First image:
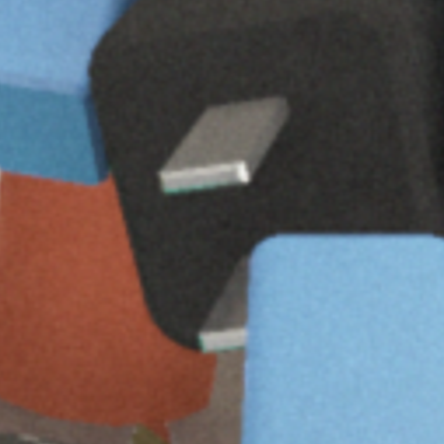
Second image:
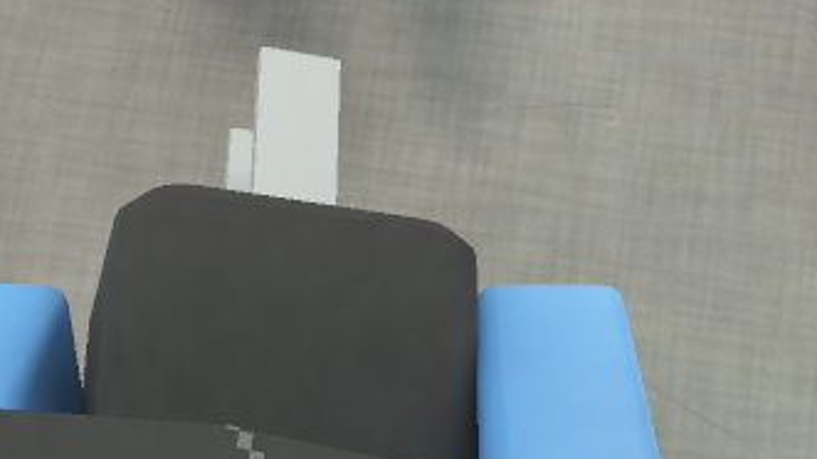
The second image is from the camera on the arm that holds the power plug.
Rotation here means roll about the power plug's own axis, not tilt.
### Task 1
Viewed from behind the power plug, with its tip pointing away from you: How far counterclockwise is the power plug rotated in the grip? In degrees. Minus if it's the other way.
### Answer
-18

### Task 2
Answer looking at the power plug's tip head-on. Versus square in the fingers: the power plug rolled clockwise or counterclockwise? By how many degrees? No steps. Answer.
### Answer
counterclockwise, 18°

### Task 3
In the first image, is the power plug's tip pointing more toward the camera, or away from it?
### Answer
toward
